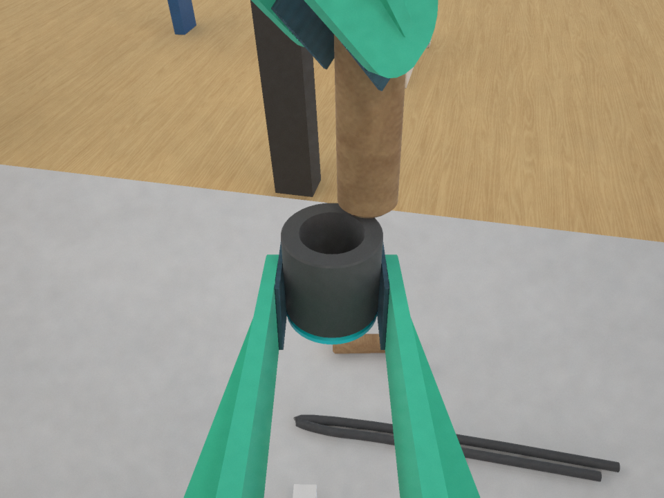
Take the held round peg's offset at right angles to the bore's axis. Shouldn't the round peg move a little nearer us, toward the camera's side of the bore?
Yes

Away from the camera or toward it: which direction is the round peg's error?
Away from the camera.

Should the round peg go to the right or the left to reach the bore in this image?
The left

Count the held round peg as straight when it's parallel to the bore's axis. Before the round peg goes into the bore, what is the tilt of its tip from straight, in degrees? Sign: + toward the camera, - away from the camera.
+2°
